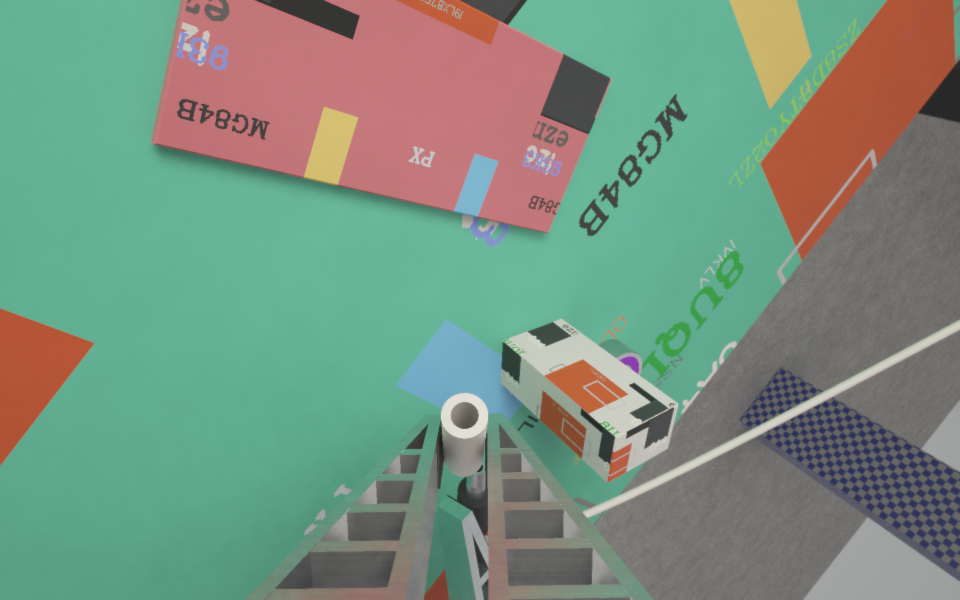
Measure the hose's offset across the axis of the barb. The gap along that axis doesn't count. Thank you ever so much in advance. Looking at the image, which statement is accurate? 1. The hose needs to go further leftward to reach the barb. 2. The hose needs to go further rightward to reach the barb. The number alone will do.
2

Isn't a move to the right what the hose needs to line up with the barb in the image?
Yes

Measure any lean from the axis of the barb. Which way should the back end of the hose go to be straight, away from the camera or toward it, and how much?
Away from the camera, 12.4 degrees.

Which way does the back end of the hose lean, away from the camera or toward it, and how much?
Toward the camera, 12.4 degrees.

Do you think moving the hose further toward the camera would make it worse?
Yes

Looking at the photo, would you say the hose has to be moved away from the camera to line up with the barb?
Yes

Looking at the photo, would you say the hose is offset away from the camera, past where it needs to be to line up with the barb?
No
